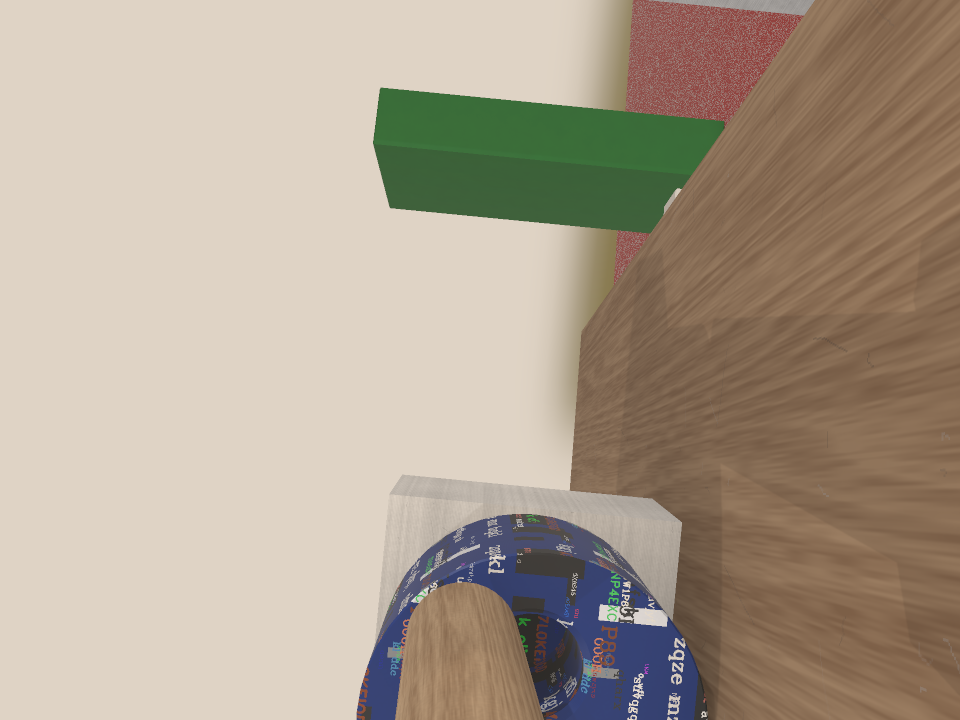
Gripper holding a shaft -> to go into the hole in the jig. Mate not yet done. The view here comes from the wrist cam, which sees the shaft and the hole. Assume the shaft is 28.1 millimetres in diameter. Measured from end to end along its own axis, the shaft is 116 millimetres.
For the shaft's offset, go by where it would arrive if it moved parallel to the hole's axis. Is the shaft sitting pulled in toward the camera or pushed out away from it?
Pulled in toward the camera, 13.4 mm.
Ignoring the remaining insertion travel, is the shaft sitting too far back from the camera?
No.
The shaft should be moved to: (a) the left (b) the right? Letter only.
b
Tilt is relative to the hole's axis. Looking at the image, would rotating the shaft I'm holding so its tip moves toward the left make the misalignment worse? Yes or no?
Yes
